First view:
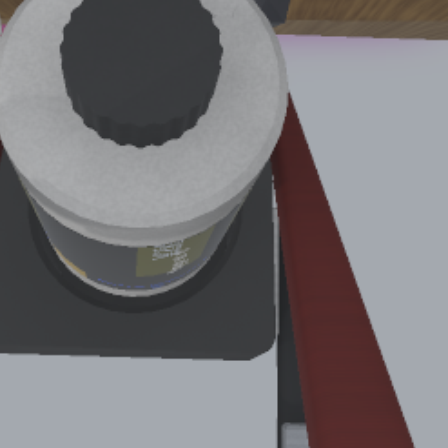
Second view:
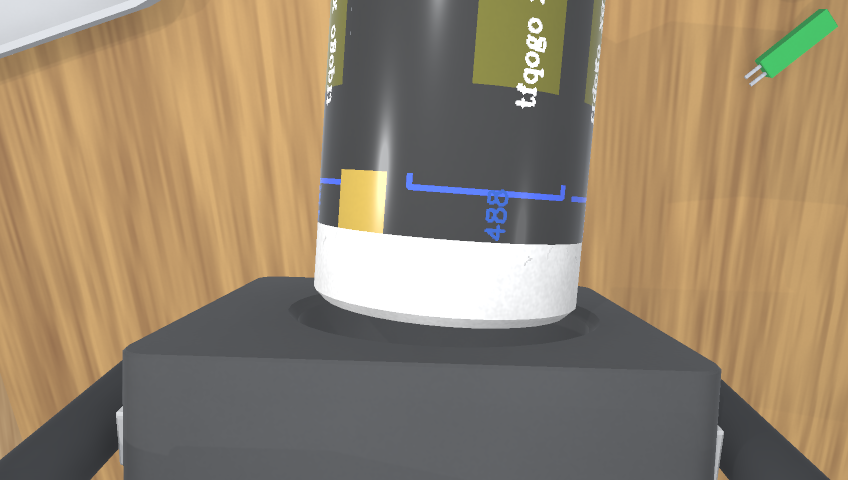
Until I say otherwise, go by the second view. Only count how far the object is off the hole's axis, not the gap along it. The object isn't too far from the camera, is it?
No, it isn't.
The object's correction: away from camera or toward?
Away from the camera.
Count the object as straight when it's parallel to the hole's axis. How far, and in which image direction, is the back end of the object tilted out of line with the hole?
2° to the right
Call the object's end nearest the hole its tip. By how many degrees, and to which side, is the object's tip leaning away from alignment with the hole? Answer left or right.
2 degrees, left
